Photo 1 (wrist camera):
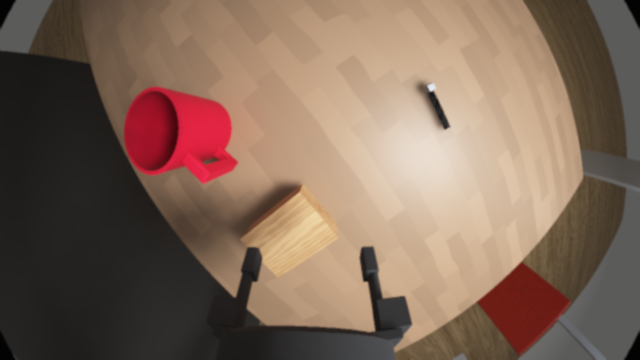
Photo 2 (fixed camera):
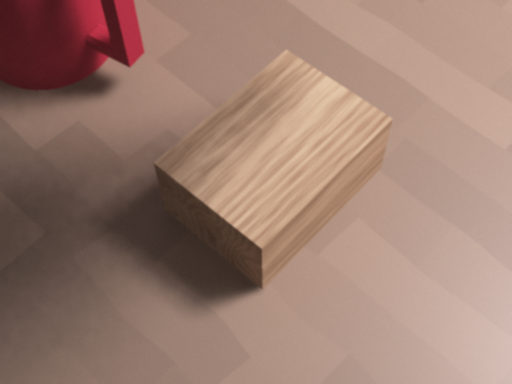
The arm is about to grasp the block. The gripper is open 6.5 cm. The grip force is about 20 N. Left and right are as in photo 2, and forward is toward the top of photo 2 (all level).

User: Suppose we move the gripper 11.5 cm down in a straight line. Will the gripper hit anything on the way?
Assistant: Yes.
